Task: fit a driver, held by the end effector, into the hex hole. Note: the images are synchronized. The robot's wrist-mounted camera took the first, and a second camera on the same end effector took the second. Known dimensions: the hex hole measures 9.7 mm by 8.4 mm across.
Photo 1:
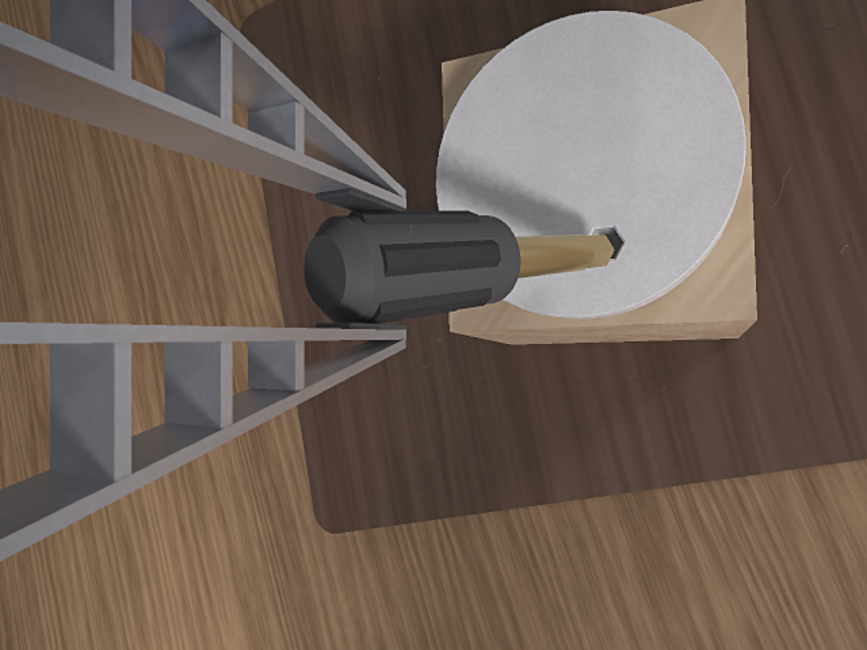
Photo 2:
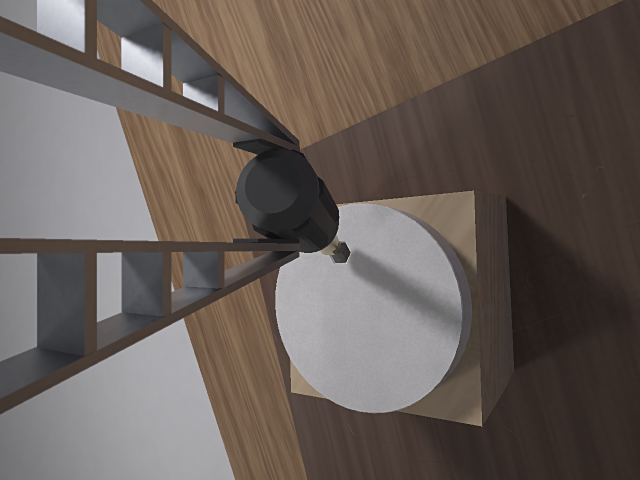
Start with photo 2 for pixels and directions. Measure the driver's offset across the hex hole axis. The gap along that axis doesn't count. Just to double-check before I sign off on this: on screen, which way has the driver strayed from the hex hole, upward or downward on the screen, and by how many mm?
Upward, 3 mm

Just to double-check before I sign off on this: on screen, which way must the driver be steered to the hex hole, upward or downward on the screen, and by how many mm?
Downward, 3 mm

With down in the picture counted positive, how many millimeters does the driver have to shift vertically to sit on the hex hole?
3 mm

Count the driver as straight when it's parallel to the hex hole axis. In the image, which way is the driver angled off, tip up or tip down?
Tip down

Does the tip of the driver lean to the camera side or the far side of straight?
It leans to the far side, by 23°.
